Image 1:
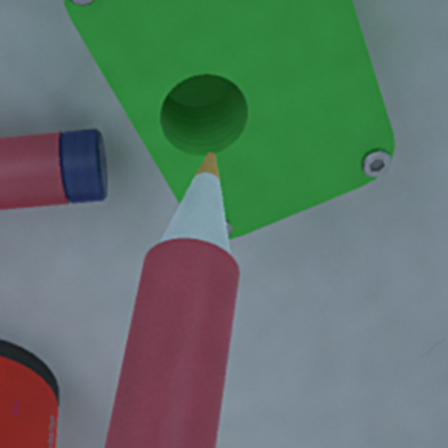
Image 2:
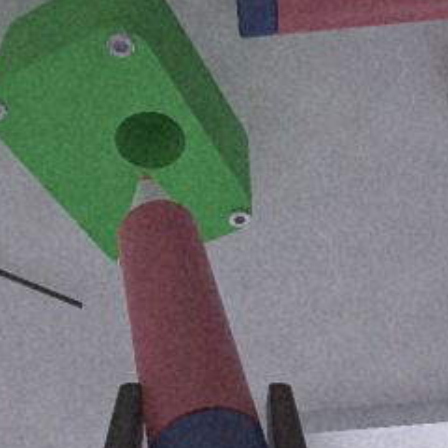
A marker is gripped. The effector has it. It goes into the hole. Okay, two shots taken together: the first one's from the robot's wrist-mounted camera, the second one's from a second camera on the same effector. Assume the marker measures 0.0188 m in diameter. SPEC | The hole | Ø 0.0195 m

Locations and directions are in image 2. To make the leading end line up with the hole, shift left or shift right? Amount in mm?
Right, 0.8 mm
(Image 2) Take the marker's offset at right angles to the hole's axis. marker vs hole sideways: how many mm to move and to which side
0.8 mm, right
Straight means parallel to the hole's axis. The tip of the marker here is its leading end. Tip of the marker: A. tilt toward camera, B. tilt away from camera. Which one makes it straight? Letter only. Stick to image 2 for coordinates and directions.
A
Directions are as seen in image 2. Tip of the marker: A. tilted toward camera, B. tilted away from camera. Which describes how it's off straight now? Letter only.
B
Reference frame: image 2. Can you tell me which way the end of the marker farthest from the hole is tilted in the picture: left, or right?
Right
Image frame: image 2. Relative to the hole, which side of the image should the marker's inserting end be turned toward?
Right
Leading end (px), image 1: (211, 156)
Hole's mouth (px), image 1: (203, 116)
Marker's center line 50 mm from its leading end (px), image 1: (176, 356)
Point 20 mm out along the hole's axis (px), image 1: (209, 168)
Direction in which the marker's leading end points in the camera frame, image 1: [0.17, -0.88, 0.45]
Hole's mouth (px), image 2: (150, 141)
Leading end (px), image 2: (144, 175)
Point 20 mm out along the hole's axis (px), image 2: (146, 188)
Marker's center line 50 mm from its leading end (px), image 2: (169, 285)
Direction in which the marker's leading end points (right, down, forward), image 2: [-0.17, -0.57, 0.80]
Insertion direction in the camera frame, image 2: [0.00, -0.74, 0.67]
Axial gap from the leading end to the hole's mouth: 14.9 mm
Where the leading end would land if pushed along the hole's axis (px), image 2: (147, 140)
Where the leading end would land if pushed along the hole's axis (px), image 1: (206, 118)
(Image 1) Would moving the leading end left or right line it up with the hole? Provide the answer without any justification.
Left
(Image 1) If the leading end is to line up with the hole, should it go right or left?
Left
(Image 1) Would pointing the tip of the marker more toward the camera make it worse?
Yes
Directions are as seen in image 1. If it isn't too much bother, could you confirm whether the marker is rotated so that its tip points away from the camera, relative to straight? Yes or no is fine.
No
